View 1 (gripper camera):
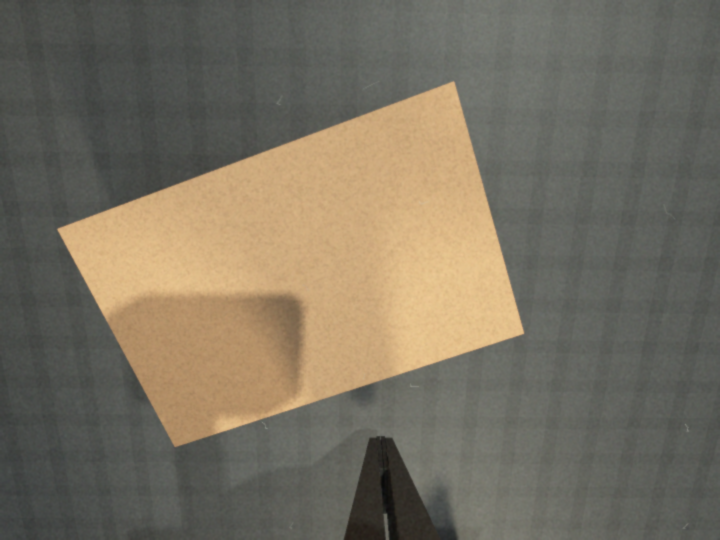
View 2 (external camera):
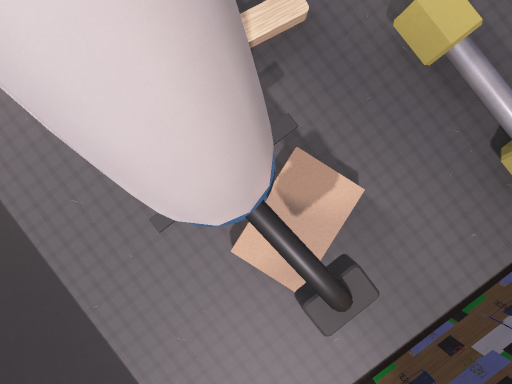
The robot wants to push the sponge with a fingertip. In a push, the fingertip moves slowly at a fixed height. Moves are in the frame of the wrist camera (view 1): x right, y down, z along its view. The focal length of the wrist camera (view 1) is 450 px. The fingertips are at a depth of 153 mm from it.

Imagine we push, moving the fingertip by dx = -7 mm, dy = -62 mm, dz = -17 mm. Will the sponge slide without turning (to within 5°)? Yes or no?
No

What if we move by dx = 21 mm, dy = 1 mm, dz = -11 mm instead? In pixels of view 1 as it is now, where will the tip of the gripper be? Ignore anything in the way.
[447, 472]
